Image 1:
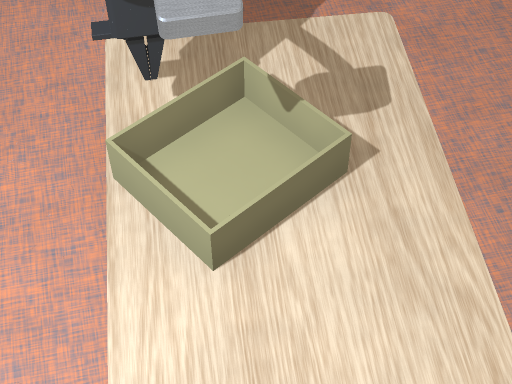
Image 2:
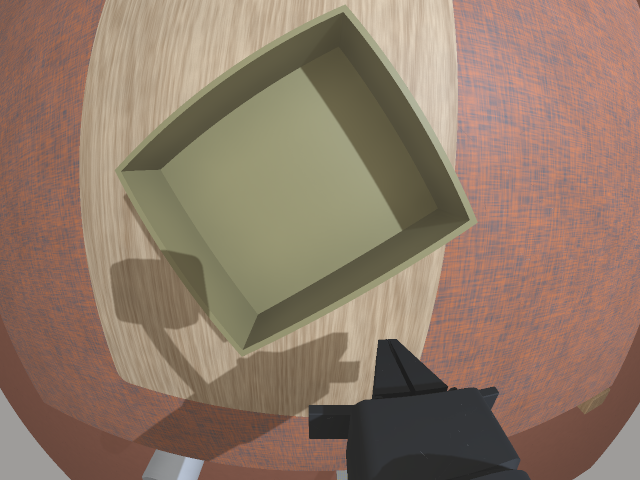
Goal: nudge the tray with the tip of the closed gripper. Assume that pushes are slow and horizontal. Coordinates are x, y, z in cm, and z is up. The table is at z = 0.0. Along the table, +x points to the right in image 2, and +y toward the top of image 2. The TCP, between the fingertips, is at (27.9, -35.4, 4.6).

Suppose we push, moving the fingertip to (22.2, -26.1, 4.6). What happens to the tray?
It slides along with almost no turn.

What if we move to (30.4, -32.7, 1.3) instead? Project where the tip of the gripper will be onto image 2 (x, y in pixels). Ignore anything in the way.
(414, 288)

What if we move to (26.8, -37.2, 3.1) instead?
(363, 357)

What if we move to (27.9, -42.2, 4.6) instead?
(374, 417)

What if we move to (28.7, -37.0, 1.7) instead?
(386, 343)

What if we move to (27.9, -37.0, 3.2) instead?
(379, 355)
